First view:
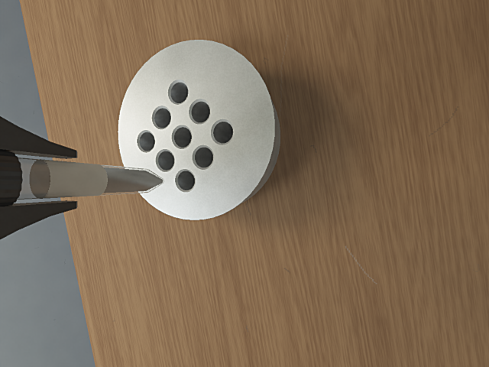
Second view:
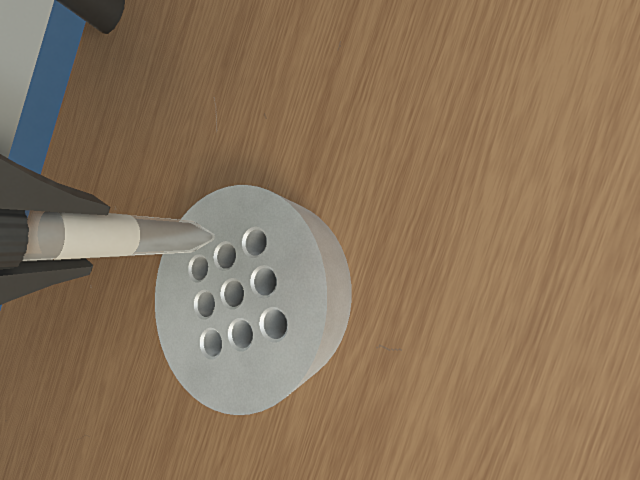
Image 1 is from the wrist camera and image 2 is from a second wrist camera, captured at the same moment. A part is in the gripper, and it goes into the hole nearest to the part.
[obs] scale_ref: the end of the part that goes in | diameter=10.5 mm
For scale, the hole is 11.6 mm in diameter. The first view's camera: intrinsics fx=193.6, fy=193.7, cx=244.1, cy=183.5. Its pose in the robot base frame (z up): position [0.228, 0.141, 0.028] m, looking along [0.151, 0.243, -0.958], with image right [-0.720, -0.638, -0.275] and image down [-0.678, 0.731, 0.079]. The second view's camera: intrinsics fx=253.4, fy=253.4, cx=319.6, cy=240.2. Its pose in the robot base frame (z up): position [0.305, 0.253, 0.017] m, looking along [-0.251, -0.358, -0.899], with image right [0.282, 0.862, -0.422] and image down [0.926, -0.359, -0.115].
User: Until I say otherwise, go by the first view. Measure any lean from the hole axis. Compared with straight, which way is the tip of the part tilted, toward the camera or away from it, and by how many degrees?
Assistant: Toward the camera, 5°

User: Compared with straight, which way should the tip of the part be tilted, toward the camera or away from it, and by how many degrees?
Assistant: Away from the camera, 5°

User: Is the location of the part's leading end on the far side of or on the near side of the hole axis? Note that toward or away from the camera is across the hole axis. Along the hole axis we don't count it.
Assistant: Near side

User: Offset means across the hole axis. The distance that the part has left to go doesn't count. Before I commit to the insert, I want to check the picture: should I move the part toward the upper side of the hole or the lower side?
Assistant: Move it toward the lower side in the picture.

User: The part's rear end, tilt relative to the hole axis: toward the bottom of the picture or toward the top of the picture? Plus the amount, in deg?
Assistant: Up, 5°

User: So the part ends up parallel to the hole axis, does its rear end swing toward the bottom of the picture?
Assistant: Yes
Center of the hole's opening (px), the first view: (185, 180)
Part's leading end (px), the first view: (162, 181)
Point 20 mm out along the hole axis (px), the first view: (161, 183)
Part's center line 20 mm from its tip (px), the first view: (121, 180)
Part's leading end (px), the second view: (212, 236)
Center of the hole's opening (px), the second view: (254, 242)
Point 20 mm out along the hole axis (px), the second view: (218, 236)
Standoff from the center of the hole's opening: 21.1 mm
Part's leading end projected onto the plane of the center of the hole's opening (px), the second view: (250, 243)
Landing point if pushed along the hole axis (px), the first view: (187, 178)
